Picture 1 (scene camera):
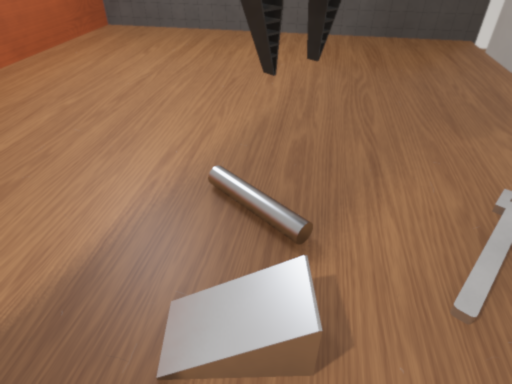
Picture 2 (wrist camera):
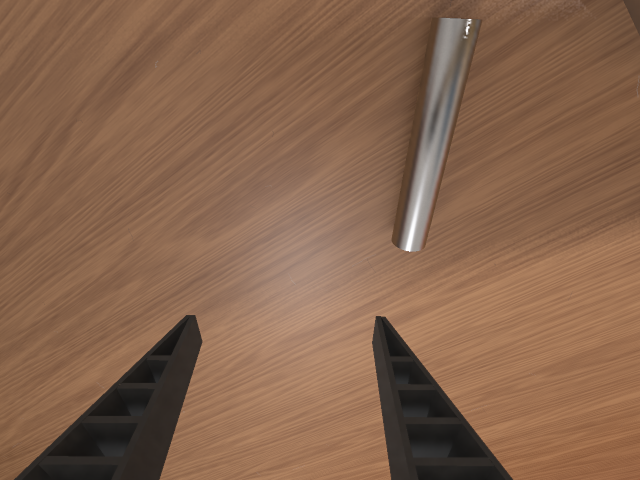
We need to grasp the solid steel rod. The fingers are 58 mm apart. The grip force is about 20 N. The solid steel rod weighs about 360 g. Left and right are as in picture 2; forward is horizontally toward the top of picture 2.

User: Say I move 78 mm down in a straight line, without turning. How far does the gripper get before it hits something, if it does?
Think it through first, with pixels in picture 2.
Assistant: Path of the gripper's tip: (286, 329) to (298, 213)
Height above the table: 117 mm to 40 mm
Nothing is in the way.
Answer: All the way
